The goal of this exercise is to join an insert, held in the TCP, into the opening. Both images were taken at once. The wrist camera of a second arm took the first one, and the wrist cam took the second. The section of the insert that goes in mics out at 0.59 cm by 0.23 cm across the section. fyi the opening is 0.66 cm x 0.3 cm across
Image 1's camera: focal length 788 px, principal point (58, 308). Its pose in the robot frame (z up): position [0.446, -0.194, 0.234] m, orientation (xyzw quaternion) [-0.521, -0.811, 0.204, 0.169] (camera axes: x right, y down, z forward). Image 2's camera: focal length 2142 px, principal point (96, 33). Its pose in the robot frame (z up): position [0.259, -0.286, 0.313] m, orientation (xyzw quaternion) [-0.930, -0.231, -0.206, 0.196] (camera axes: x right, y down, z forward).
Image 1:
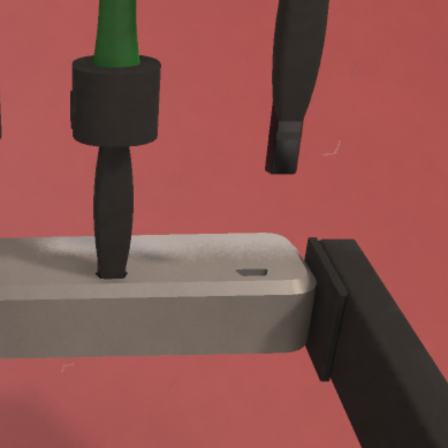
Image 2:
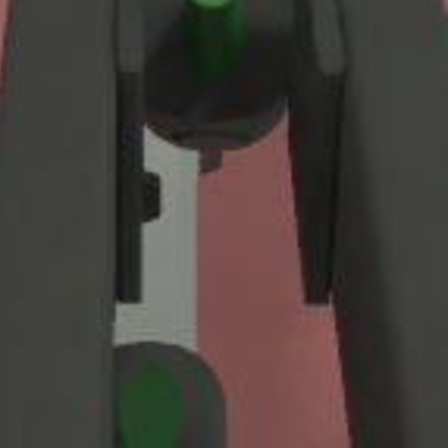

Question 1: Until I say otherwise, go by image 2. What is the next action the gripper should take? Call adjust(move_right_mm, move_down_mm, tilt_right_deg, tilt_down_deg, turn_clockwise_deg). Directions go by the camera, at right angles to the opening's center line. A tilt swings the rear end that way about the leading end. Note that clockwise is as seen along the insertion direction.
adjust(-6.4, 1.2, 2, 0, 0)
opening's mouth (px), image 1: (252, 272)
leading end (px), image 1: (282, 172)
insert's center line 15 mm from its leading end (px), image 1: (292, 88)
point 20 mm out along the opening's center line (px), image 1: (264, 179)
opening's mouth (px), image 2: (148, 196)
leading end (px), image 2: (210, 147)
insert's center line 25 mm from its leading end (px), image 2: (211, 97)
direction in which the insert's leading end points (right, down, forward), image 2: [0.05, 0.24, 0.97]
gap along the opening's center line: 23.7 mm
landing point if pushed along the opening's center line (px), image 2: (203, 186)
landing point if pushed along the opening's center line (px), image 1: (266, 287)
